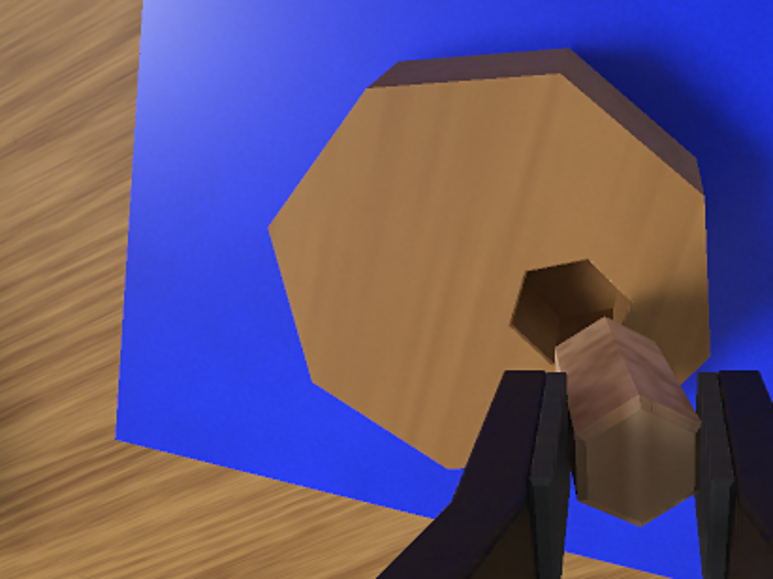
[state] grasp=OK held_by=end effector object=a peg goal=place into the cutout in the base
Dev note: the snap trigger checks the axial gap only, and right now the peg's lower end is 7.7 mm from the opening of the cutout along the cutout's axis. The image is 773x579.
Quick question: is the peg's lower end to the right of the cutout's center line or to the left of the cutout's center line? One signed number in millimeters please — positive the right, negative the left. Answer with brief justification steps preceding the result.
Tip at (604, 368), cutout at (570, 313)
Gap along the axis ≈ 7.7 mm
Pushed straight in, it lands at (606, 343)
Its miss has a component of 38.6 px to the right
Scale that way ≈ 6.58 px/mm
Offset = 38.6 / 6.58 = 5.9 mm
Answer: +5.9
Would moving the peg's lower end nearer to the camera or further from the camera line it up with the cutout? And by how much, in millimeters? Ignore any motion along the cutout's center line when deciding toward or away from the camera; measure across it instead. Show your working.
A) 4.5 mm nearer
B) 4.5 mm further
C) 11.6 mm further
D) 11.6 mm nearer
Tip at (604, 368), cutout at (570, 313)
Gap along the axis ≈ 7.7 mm
Pushed straight in, it lands at (606, 343)
Its miss has a component of 26.1 px further from the camera
Scale that way ≈ 5.82 px/mm
Offset = 26.1 / 5.82 = 4.5 mm
Answer: A
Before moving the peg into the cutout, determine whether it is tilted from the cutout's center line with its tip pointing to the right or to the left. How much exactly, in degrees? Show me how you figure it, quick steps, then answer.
Tip at (604, 368)
30 mm back along its center line: (638, 459)
If it were straight, that would be at (597, 499)
The difference has a component of 36.1 px to the right
At about 8.69 px/mm, that's 36.1 / 8.69 = 4.2 mm
Its back end leans asin(4.2 / 30) = 8° that way, so its tip points to the left
Answer: Left, 8°
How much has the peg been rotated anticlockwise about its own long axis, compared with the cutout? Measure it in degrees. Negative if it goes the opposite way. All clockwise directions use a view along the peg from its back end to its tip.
+18
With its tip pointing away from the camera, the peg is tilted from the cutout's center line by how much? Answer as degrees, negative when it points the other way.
+11
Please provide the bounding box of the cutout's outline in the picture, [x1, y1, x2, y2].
[513, 261, 627, 363]
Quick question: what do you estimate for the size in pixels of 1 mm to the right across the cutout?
6.7
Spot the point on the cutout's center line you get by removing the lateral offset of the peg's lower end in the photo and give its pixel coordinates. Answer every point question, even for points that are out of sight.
(566, 338)
